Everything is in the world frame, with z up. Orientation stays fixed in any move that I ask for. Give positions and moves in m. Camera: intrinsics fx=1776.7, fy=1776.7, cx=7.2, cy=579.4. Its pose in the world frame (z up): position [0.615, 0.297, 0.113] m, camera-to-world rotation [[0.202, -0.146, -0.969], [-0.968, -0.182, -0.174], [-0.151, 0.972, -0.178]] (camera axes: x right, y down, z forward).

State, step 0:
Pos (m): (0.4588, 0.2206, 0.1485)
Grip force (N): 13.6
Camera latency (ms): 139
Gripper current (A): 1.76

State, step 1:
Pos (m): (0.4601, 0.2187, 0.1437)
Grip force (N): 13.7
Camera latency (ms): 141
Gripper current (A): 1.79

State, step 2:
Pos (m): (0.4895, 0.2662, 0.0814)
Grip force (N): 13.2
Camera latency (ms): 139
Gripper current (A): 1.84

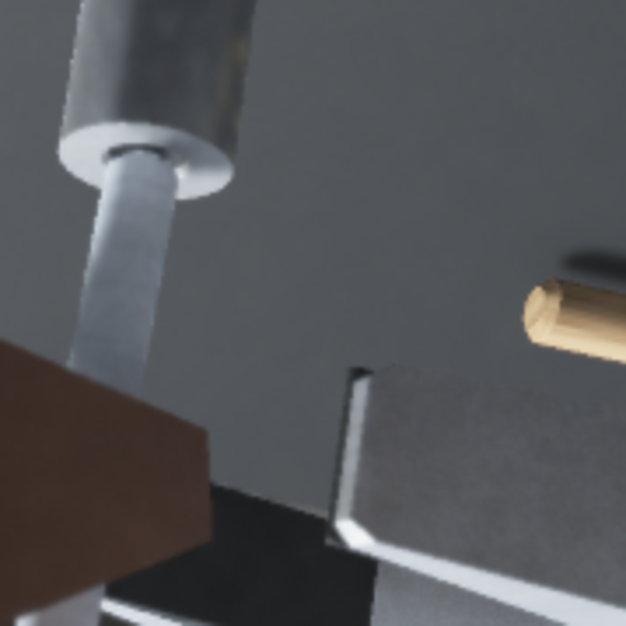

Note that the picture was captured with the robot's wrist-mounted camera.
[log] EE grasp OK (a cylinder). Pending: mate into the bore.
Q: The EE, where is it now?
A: (0.4895, 0.2662, 0.0814)

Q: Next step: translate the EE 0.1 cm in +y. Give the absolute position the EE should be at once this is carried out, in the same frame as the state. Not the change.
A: (0.4895, 0.2672, 0.0814)

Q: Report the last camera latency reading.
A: 139 ms
